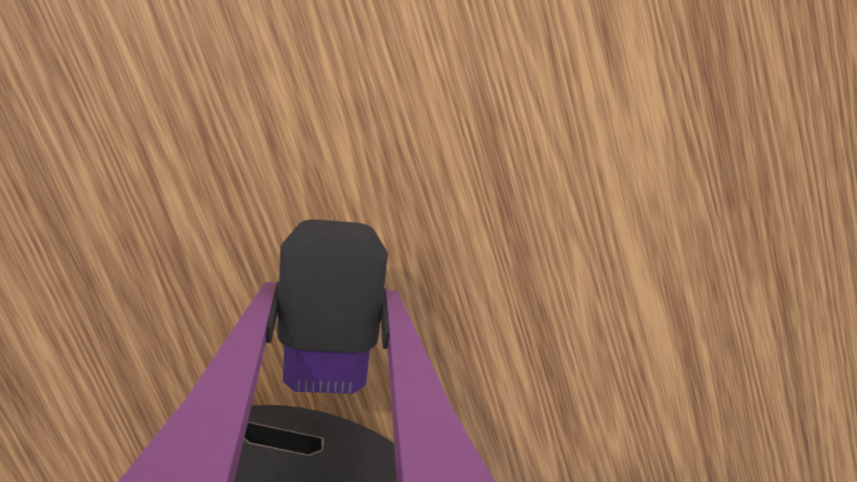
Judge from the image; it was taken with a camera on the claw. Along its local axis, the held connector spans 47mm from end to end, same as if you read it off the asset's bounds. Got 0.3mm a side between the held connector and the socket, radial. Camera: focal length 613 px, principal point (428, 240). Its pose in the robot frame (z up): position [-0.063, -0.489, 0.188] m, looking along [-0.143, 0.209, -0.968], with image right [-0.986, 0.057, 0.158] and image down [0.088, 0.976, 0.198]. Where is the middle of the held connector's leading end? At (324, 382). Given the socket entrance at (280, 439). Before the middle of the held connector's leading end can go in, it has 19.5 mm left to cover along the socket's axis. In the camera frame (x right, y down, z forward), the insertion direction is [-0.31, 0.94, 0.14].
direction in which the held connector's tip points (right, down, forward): [-0.13, 0.90, 0.41]
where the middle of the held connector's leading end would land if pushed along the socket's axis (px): (305, 444)
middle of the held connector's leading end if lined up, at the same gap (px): (300, 376)
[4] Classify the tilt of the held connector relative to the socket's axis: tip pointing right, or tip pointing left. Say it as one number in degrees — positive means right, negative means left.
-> +11
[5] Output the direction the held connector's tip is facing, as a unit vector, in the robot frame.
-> [0.15, 0.96, -0.24]
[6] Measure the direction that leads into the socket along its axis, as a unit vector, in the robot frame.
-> [0.37, 0.93, 0.00]
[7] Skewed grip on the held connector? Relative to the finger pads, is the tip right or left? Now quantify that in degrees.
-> 0 deg
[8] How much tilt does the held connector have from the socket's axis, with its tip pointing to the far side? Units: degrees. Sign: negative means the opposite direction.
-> +15
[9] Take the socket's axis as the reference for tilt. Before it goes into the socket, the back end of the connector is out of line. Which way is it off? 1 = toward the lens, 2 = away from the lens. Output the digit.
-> 1
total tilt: 19 deg
